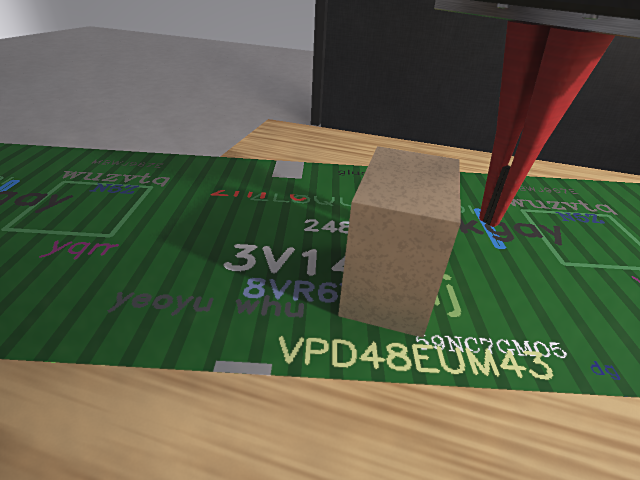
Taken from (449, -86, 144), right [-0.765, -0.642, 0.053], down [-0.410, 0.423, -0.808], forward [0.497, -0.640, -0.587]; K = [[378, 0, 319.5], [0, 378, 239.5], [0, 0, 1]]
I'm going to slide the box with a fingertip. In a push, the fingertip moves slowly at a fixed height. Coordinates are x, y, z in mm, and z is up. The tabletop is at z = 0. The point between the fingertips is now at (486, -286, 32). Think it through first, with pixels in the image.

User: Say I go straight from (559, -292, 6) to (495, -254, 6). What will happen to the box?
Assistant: Center of mass: (399, 237)
Path: (376, 209) to (437, 278)
Looking along the push, its line passes 25 mm left of the center of mass.
Pushing on the left turns it clockwise.
Answer: It slides, and turns clockwise by about 40° (seen from above).
